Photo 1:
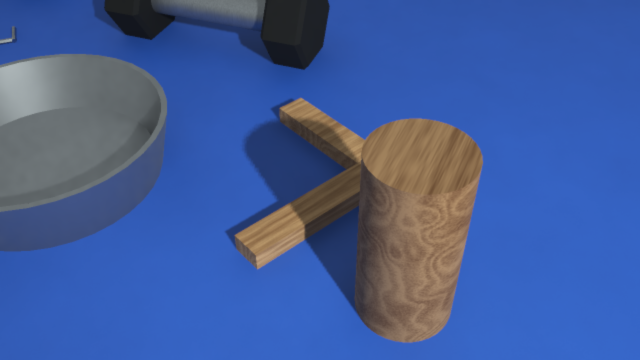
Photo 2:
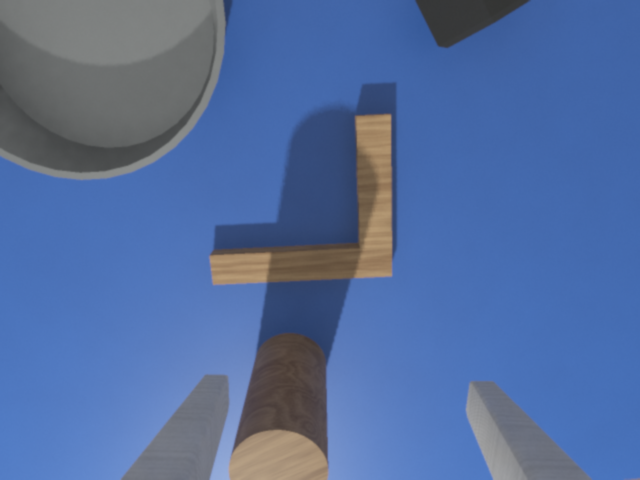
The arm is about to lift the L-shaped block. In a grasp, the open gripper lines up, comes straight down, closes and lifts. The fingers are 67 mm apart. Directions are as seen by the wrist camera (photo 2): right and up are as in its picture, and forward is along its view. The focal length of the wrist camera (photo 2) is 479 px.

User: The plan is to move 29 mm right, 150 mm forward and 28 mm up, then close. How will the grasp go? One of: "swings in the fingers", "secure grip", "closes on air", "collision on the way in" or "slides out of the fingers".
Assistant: collision on the way in

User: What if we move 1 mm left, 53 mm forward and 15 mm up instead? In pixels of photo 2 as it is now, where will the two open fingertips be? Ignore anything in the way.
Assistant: [252, 309] and [423, 314]

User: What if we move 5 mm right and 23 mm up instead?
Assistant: [247, 309] and [486, 315]

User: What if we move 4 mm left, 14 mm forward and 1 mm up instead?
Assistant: [225, 373] and [440, 378]
